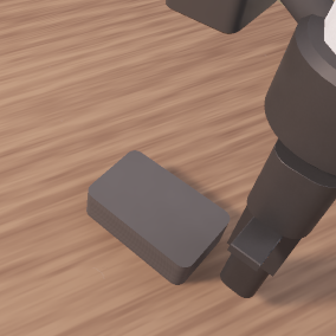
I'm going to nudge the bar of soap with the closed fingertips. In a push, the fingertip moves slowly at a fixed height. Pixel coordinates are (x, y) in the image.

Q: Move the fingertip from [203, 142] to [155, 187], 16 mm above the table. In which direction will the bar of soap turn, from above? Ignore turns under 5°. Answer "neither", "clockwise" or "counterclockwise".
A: counterclockwise
